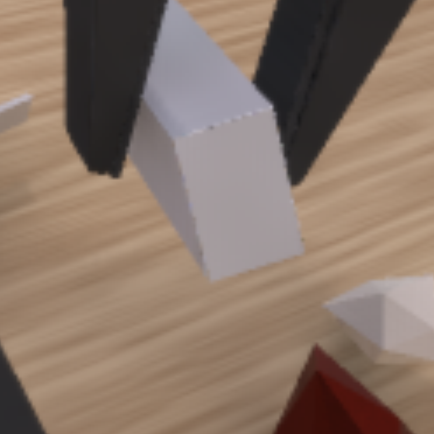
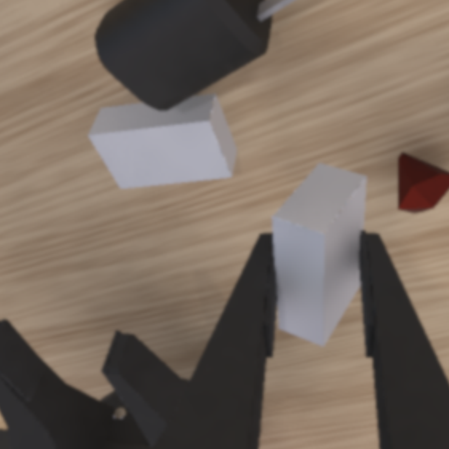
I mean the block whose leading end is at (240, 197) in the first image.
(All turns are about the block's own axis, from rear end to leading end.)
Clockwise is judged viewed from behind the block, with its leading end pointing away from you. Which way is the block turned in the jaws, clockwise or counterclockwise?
clockwise

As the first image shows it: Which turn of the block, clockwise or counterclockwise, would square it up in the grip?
clockwise

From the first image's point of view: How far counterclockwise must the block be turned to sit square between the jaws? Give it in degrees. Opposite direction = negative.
-26

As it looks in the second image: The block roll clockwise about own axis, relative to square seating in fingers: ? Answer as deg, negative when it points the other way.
26
